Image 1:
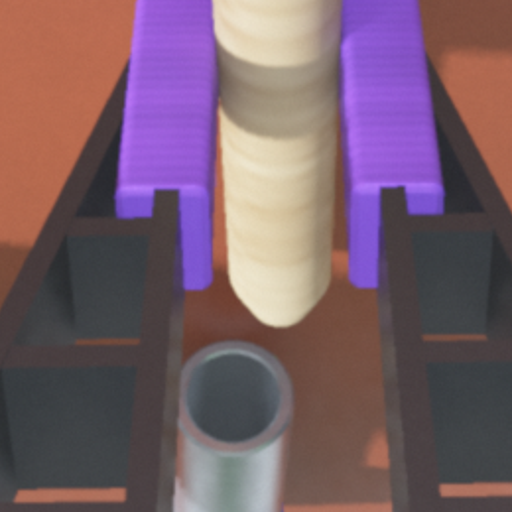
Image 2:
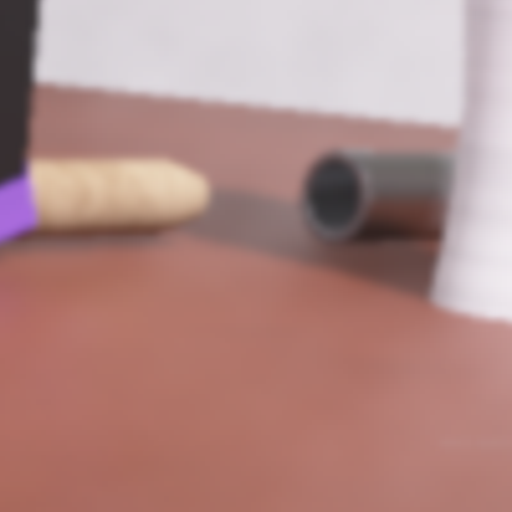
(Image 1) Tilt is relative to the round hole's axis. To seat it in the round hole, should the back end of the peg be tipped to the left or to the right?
right

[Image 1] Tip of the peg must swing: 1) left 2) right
1

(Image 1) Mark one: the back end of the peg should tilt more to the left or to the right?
right

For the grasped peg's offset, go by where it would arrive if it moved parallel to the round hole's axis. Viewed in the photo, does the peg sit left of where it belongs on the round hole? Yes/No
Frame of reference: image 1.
No

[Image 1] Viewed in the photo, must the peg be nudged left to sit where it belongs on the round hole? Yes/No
Yes

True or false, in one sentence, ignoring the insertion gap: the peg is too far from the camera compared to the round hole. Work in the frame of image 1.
True, it is too far from the camera.

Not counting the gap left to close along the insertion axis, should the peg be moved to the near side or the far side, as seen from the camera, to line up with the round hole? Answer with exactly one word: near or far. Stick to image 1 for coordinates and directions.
near
